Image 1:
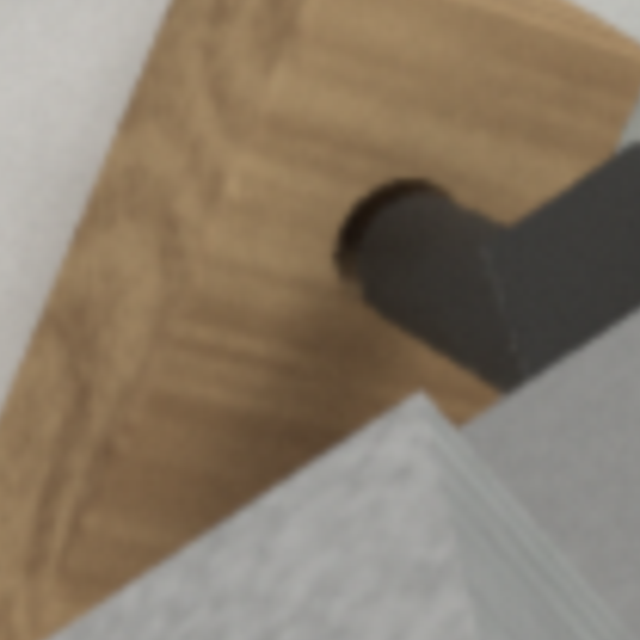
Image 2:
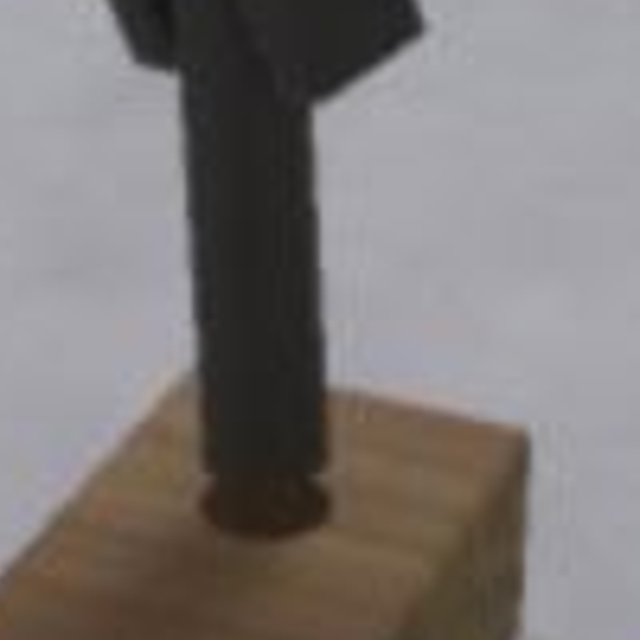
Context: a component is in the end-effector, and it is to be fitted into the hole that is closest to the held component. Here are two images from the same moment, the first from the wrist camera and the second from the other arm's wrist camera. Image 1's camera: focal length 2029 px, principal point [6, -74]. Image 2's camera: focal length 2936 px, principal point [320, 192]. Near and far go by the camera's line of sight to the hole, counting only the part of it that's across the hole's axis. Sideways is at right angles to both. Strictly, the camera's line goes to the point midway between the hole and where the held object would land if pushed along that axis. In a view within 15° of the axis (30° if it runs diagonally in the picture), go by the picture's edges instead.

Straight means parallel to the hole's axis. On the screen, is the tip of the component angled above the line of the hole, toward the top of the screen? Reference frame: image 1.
No

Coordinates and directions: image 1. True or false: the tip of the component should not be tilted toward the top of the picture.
False

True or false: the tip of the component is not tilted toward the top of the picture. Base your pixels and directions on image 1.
True

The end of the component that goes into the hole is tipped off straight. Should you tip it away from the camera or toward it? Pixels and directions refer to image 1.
toward

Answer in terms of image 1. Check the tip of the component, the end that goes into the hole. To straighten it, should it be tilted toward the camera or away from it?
Toward the camera

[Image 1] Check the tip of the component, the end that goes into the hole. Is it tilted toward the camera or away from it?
Away from it
